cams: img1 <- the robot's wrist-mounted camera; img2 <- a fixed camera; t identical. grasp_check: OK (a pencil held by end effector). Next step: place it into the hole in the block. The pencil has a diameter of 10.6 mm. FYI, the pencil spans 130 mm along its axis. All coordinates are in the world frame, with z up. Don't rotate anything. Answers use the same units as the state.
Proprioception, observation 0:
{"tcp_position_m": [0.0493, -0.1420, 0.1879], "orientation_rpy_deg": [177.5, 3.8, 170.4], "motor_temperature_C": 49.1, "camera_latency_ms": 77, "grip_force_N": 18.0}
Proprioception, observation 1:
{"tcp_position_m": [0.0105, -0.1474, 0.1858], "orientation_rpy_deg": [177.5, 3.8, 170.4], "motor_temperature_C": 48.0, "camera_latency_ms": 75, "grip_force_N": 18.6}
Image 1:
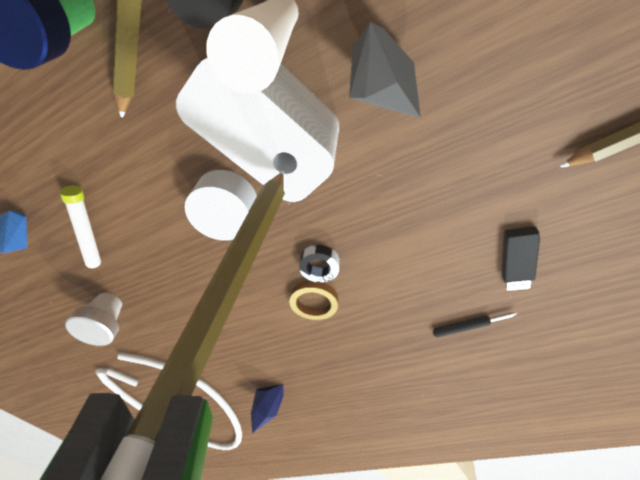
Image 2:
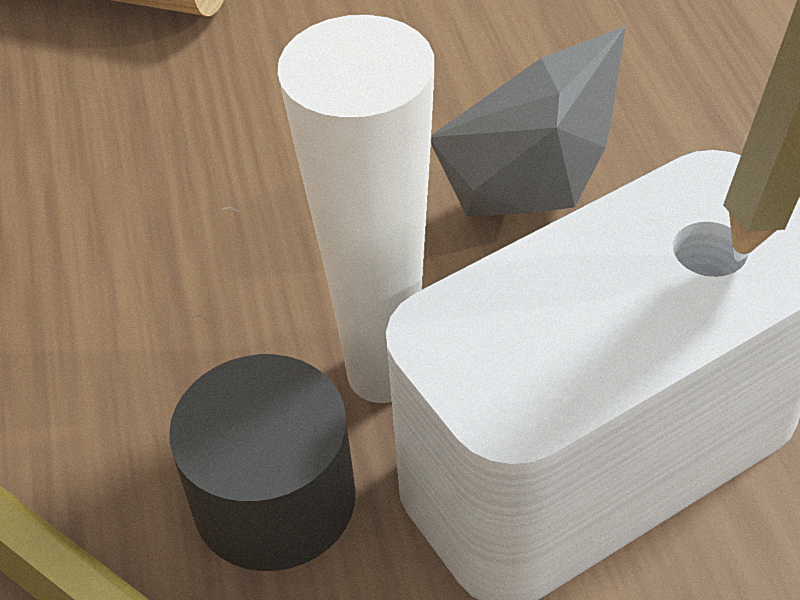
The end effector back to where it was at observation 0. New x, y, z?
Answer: [0.0493, -0.1420, 0.1879]

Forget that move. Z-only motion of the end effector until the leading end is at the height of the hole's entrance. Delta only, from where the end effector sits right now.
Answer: [0.0000, 0.0000, -0.0002]

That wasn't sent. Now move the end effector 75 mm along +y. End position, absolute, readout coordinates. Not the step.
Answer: [0.0105, -0.0724, 0.1858]
